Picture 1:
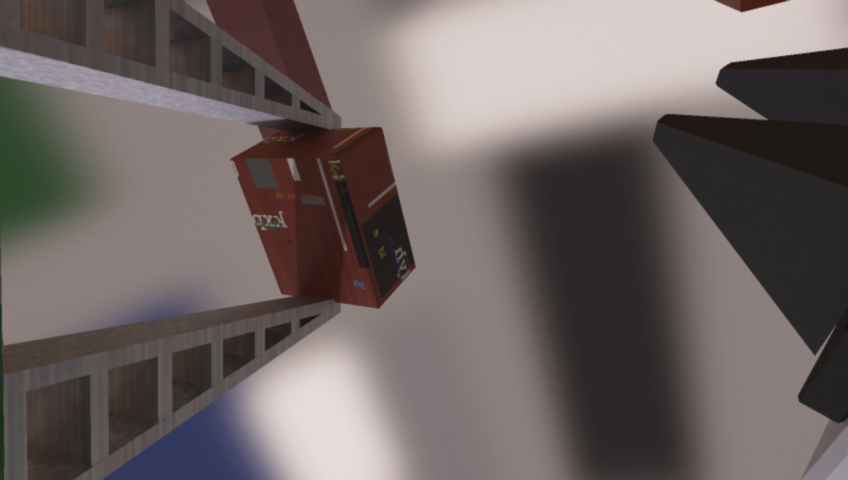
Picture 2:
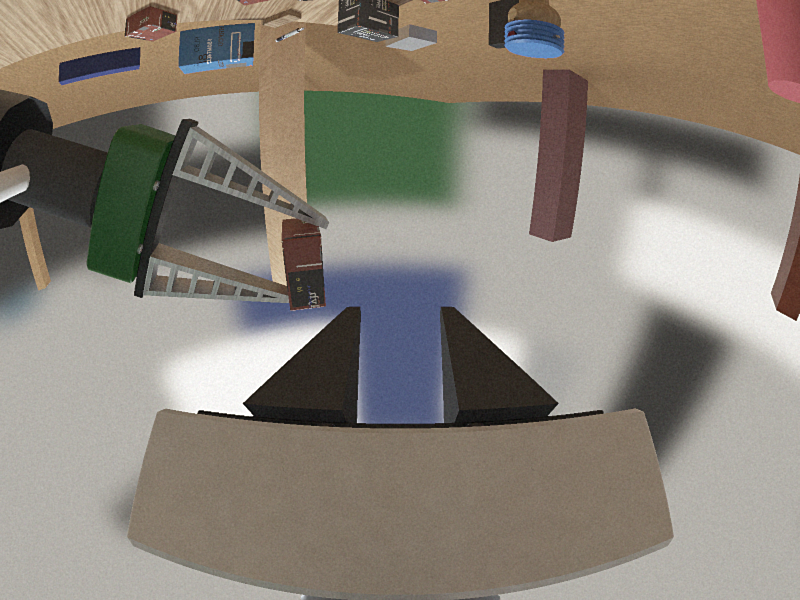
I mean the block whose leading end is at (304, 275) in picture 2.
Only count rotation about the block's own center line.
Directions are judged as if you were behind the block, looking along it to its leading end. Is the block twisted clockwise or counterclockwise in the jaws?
Clockwise
